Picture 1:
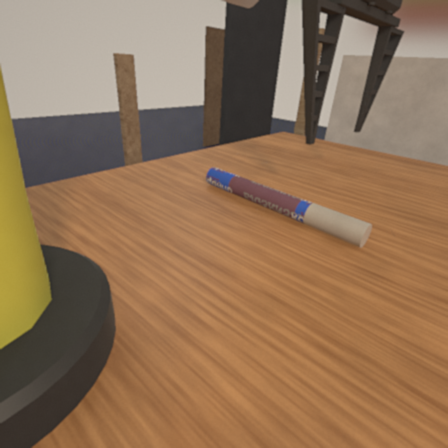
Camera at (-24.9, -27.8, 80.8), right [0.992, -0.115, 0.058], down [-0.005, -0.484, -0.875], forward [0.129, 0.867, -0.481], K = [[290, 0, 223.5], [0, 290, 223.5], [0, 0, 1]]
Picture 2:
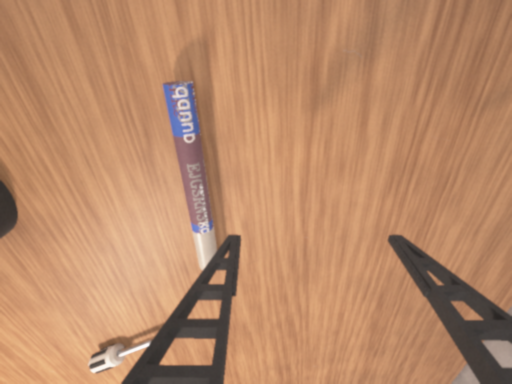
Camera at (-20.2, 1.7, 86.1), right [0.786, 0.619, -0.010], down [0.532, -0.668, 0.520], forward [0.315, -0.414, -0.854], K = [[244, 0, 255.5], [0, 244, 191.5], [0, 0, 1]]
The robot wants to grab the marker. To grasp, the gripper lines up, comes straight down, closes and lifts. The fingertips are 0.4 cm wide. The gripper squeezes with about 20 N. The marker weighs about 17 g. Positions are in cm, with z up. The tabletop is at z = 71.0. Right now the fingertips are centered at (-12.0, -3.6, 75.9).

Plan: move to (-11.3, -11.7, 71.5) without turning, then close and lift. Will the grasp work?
No.
